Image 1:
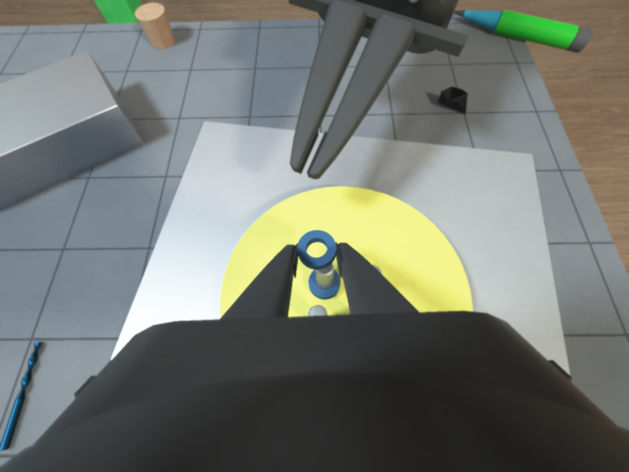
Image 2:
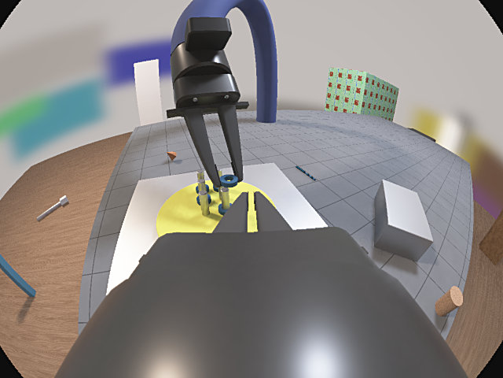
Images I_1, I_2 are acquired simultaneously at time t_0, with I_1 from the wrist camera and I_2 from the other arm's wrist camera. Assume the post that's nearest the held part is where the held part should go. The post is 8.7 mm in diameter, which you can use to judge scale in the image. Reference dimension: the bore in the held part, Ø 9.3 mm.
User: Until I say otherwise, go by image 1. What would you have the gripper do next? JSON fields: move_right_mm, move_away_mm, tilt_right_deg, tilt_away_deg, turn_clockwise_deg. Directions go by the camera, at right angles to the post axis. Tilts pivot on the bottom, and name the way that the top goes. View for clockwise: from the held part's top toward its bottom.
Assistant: {"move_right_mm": 3.5, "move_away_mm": -3.9, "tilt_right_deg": 2, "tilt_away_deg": 0, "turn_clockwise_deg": 0}
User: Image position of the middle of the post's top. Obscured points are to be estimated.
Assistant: (324, 266)
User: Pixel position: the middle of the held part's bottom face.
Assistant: (317, 251)
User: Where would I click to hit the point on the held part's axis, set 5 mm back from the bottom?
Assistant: (316, 247)
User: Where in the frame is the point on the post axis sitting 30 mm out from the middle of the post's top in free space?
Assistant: (325, 239)
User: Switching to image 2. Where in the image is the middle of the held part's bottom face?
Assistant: (228, 183)
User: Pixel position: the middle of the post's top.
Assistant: (224, 189)
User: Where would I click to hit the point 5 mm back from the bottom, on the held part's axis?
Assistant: (228, 178)
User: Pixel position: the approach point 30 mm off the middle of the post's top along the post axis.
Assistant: (223, 162)
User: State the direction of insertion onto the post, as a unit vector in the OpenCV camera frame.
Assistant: [-0.02, 0.83, 0.56]
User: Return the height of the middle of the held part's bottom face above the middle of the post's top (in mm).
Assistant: 8.5
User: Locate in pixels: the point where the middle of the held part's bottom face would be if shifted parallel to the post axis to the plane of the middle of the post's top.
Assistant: (229, 190)
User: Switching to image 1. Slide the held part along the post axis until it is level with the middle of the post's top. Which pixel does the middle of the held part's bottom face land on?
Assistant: (317, 258)
